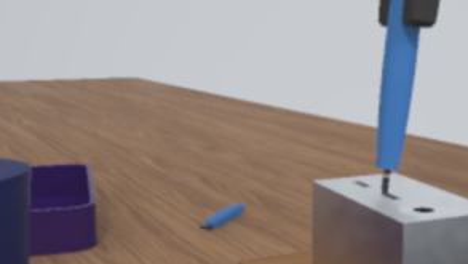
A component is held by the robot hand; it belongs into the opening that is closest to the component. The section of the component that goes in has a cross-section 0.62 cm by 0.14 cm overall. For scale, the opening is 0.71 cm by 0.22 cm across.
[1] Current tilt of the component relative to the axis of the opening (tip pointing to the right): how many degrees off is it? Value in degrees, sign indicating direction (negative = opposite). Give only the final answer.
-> -6
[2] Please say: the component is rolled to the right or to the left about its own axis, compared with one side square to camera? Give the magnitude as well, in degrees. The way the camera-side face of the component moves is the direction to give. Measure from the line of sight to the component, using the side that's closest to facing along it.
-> Hard to tell from this view: somewhere between 11° left and 16° right. A closer look or another angle would help.
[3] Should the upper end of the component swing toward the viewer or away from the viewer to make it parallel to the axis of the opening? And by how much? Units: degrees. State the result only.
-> toward, 3°
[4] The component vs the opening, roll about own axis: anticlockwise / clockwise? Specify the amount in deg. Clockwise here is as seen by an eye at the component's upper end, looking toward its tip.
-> Hard to tell from this view: probably between 42° clockwise and 14° clockwise. I'd look again from closer, or from another side.
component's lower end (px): [384, 190]
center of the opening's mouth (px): [390, 196]
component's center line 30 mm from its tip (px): [399, 59]
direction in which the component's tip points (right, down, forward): [-0.11, 0.99, 0.11]
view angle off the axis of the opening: 77°
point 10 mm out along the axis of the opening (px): [390, 153]
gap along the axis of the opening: 1 mm
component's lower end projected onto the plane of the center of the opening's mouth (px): [384, 196]
